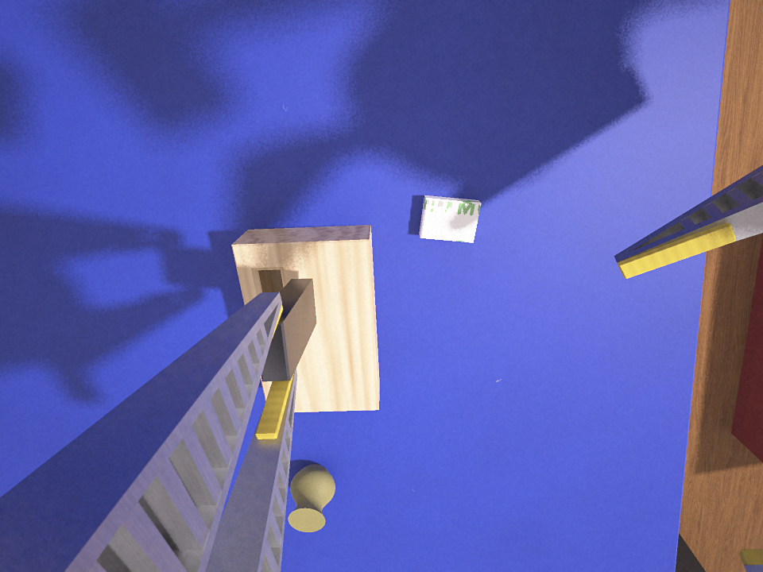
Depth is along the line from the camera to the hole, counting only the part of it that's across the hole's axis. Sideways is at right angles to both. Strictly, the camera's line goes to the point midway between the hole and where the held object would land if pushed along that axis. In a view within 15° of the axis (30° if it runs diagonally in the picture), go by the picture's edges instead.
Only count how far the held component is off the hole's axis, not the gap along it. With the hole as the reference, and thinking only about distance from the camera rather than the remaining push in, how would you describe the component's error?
Closer to the camera than the target
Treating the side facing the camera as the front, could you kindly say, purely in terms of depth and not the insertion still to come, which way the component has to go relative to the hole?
Toward the back
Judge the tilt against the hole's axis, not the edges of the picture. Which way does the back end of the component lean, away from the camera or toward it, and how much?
Toward the camera, 7 degrees.
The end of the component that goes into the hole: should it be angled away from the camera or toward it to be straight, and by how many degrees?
Toward the camera, 7°
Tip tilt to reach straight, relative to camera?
7° toward the camera.
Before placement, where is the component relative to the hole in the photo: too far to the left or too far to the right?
It's too far to the right.
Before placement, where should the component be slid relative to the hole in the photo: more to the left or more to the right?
It should be slid more to the left.
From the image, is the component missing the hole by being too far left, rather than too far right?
No
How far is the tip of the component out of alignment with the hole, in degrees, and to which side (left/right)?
4 degrees, right
